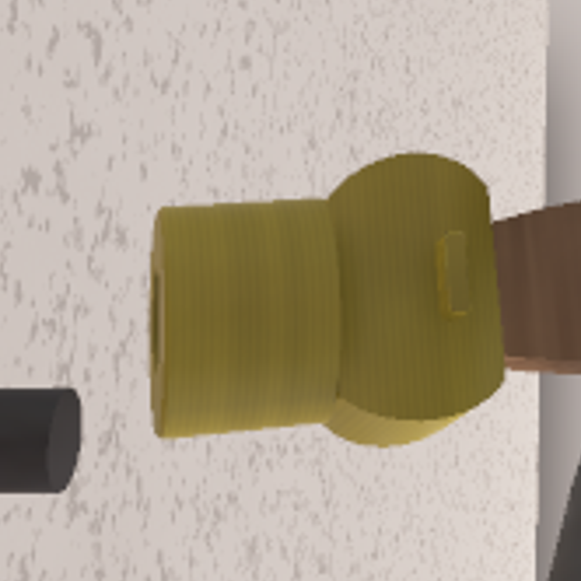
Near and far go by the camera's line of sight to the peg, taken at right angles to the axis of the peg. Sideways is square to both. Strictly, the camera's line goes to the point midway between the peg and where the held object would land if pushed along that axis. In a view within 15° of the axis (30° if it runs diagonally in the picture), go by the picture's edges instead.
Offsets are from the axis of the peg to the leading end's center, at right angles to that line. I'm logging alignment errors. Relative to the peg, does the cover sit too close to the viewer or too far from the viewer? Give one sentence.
It sits too far from the viewer.
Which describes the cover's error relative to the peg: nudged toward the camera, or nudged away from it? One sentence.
It's nudged away from the camera.
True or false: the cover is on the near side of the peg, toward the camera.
False
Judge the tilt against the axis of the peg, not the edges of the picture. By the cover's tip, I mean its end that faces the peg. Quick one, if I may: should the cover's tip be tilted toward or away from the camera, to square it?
Away
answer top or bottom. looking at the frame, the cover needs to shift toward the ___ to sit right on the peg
bottom
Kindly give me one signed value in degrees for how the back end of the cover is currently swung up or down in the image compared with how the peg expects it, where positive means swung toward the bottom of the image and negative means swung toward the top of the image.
-5°
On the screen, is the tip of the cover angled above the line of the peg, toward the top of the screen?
No
